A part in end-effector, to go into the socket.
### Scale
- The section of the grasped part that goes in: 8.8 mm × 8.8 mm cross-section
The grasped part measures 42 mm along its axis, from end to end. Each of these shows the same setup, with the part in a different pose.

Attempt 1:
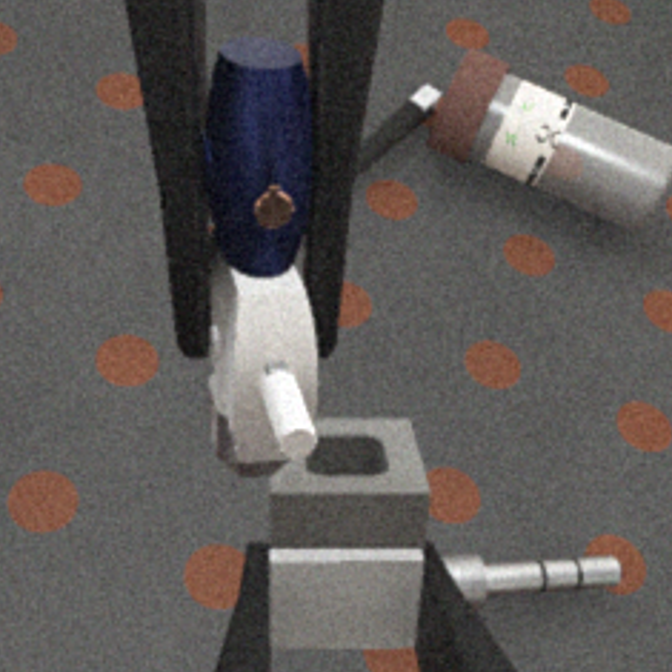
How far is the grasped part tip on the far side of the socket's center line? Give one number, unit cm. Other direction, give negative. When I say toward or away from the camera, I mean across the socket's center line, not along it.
-0.90

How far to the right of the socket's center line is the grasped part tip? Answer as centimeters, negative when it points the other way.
-1.03

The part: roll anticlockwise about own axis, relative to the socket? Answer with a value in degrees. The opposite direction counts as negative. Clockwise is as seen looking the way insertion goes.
10.1

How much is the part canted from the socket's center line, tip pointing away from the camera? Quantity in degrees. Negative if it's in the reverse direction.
6.2

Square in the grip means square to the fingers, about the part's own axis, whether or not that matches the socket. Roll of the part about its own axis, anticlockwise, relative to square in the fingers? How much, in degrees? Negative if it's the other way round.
10.0
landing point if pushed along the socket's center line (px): (254, 492)
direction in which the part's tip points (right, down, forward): [-0.03, 0.81, 0.59]

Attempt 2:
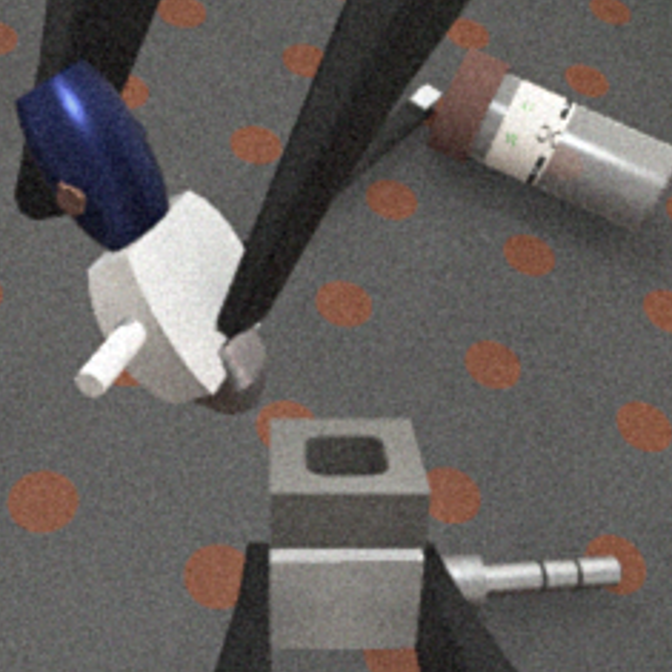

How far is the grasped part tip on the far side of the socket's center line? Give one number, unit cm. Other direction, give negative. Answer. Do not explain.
0.71

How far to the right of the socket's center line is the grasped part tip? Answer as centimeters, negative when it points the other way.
-1.21

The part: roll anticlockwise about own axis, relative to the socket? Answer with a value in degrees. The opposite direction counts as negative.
-22.9

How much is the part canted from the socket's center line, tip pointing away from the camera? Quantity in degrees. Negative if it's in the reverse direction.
1.4

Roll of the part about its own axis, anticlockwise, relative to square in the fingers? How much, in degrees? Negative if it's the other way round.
11.8
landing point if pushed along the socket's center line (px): (246, 424)
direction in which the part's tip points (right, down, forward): [0.46, 0.76, 0.46]

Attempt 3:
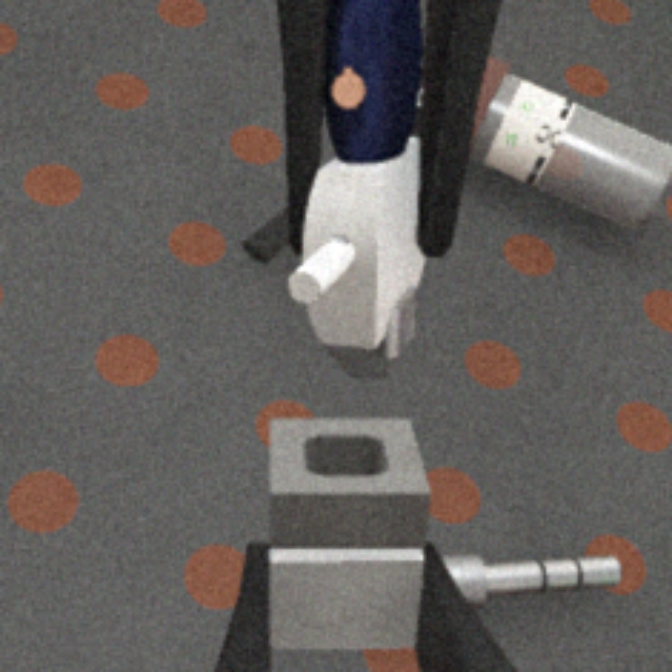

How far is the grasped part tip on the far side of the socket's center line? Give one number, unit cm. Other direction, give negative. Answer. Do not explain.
0.27

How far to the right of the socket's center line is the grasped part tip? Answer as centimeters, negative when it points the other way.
0.24

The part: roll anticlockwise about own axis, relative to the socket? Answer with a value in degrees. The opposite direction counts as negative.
-22.4

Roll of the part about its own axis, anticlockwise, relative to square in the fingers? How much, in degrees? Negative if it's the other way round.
-22.4
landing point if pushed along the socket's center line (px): (365, 443)
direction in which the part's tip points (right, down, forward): [0.04, 0.87, 0.50]

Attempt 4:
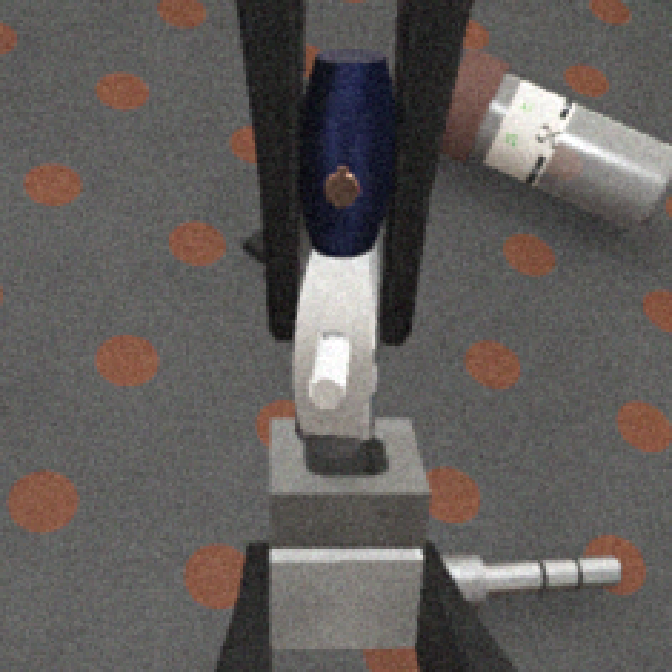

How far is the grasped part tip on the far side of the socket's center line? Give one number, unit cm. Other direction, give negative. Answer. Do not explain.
-0.24

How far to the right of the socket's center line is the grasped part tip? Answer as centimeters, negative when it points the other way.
-0.13

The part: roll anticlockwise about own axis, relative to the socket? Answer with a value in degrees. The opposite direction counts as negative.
-7.2

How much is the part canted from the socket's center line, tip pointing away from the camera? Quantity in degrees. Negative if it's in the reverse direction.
0.0

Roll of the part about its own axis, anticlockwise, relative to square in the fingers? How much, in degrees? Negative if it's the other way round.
-2.9
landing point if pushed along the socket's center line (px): (333, 463)
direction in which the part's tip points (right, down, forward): [-0.01, 0.87, 0.50]
